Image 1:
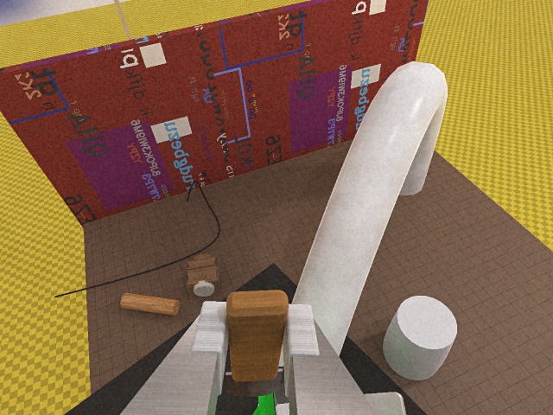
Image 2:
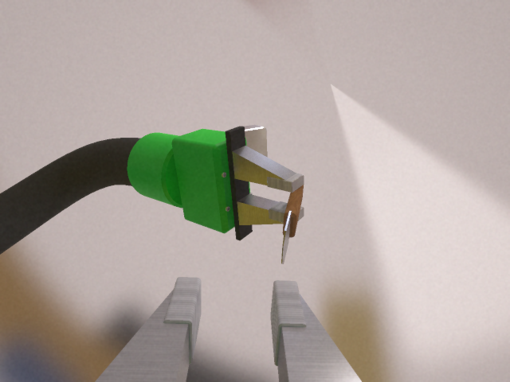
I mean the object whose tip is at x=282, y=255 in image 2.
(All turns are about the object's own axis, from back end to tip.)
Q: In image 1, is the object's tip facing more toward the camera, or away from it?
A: Away
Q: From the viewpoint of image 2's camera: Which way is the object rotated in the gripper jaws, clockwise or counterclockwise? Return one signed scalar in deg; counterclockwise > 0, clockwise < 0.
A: -5
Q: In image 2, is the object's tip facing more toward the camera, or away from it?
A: Toward
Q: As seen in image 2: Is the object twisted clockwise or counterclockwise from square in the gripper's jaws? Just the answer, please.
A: Clockwise
